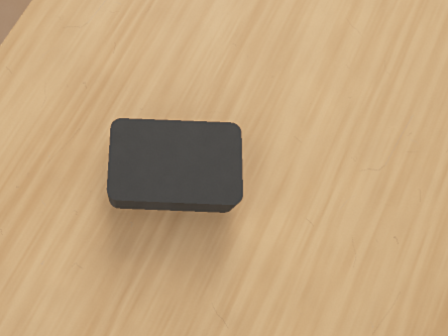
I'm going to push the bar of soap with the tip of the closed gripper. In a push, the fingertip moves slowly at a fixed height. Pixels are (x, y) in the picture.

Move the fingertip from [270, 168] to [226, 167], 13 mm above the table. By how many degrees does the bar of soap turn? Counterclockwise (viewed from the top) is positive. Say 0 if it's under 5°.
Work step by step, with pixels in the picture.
In the picture, it goes mostly left.
The center of mass is at [173, 166].
The push's line passes through the center of mass.
Pushing left, through the center of mass, slides it with almost no turn.
Answer: 0
